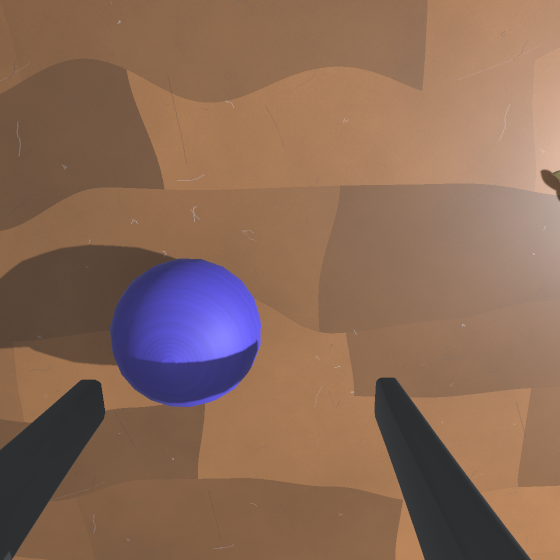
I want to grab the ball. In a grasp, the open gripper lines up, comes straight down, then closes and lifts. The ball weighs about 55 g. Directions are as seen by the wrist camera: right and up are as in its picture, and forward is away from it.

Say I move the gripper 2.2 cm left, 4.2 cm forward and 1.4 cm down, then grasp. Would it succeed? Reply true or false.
false

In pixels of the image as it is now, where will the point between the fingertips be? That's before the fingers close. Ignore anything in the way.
(197, 402)
